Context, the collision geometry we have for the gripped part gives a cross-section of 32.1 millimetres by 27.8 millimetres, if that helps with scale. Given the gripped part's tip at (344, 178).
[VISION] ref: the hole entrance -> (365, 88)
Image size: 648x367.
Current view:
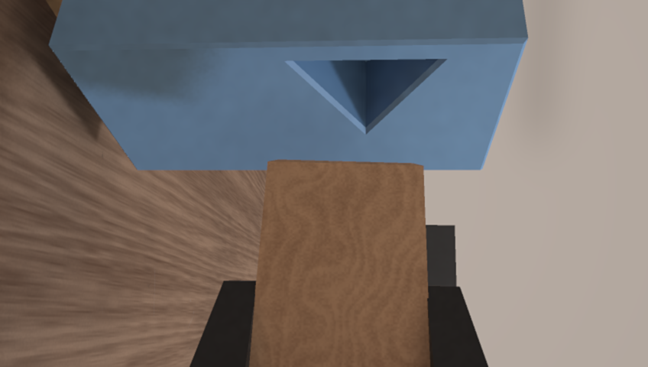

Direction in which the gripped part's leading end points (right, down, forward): [0.04, -0.89, 0.45]
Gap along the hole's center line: 25.3 mm
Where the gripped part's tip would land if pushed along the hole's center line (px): (346, 85)
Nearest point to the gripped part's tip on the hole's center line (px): (364, 181)
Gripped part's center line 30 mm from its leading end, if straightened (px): (341, 313)

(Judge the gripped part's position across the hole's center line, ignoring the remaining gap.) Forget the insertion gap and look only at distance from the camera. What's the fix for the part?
Move it away from the camera.

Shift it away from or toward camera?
Away

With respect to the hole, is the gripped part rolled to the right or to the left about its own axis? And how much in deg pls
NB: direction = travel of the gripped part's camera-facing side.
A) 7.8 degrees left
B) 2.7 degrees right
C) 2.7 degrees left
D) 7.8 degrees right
B

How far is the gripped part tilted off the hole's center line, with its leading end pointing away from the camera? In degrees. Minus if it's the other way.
-0.4
